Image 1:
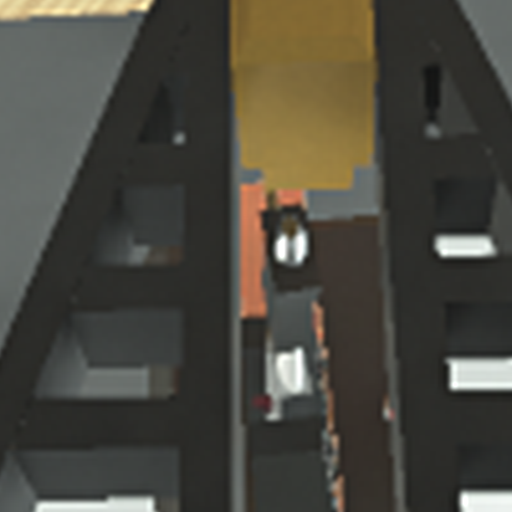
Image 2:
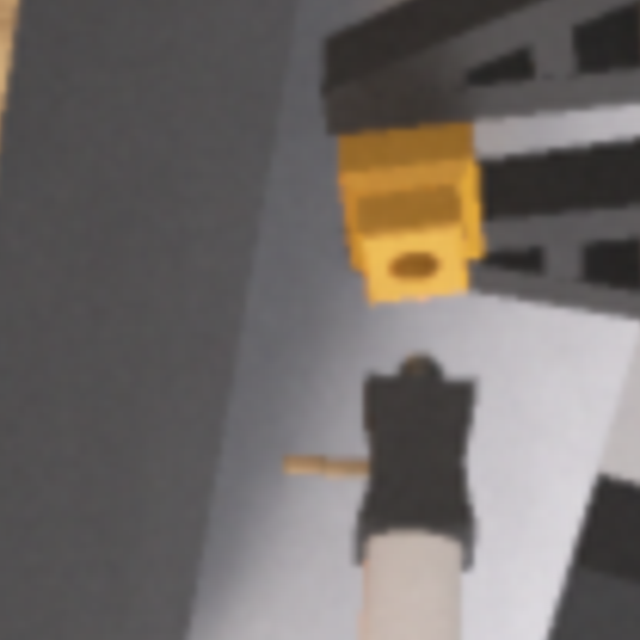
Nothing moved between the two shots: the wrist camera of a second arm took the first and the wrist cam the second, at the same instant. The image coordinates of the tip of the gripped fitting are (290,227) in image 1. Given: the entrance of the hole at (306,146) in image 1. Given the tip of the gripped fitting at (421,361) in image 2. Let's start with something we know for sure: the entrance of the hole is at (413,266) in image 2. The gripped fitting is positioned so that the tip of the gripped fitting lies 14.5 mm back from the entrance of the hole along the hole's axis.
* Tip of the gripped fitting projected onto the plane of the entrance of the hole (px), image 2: (417,249)
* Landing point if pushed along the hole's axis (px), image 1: (286,151)

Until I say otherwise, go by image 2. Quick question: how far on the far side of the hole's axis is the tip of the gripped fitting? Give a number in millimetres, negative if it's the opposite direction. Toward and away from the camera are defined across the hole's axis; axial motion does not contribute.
-1.8

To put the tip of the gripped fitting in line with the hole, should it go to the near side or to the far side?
Far side

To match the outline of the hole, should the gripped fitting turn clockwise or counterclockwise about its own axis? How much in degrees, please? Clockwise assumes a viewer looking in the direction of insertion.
Hard to tell from this view: somewhere between 3.0° clockwise and 27.0° counterclockwise. A closer look or another angle would help.
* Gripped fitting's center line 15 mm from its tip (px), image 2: (416,487)

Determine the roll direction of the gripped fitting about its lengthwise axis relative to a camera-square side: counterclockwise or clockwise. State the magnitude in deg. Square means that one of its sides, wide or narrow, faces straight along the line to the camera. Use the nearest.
Hard to tell from this view: probably between 31.0° clockwise and 7.0° counterclockwise. A closer look or another angle would help.

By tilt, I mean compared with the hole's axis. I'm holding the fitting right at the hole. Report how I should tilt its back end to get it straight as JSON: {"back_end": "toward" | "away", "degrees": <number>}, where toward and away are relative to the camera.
{"back_end": "away", "degrees": 1.6}

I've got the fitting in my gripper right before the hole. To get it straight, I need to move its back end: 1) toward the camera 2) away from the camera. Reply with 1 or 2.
2
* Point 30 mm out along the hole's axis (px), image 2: (422,512)
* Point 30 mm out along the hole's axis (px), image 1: (311,291)

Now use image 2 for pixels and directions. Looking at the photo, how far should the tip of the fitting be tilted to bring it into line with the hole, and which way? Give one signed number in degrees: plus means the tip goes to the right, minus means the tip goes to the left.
-2.7°

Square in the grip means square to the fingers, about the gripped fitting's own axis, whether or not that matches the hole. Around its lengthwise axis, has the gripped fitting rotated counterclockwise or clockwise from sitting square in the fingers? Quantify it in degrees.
Unclear from this view: probably between 27.0° clockwise and 3.0° counterclockwise. I'd look again from closer, or from another side.
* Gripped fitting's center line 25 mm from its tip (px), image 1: (288,323)
